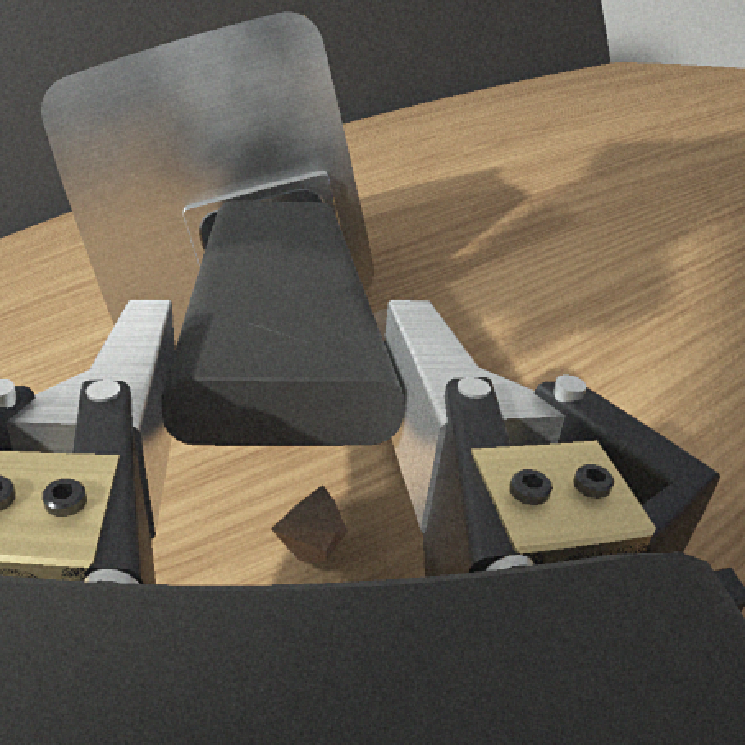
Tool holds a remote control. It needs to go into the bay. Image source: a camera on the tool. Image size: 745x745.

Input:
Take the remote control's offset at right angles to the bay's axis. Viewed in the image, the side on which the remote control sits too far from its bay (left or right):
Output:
Right
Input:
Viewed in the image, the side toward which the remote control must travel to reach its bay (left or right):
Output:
Left
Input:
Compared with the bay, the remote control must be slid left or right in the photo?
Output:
Left
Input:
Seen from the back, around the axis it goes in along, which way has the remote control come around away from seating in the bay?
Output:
Clockwise
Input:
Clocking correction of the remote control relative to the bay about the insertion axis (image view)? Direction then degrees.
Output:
CCW 16 deg
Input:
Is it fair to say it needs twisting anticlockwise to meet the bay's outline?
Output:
Yes
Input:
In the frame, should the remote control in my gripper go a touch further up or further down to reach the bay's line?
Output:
down
